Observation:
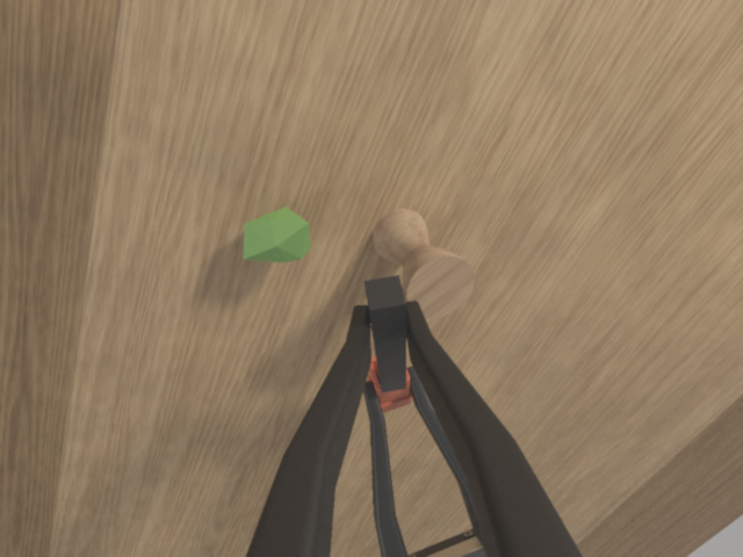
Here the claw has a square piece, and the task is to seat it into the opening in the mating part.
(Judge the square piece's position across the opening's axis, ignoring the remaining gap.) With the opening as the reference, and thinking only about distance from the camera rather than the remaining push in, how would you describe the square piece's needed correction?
Further from the camera
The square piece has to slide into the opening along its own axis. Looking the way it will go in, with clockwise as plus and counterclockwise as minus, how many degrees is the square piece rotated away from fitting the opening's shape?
+9°
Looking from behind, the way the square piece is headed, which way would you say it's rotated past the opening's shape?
Clockwise.
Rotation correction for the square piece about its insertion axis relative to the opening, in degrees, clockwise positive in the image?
-9
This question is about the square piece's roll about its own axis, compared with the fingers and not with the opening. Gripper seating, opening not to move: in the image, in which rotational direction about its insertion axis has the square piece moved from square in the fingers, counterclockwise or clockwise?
Counterclockwise
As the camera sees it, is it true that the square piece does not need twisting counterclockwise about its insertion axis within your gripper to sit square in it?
Yes
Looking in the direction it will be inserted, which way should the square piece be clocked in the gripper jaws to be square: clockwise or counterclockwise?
Clockwise
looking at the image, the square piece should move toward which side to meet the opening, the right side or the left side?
the left side
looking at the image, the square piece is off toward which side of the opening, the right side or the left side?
the right side
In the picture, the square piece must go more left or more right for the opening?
More left
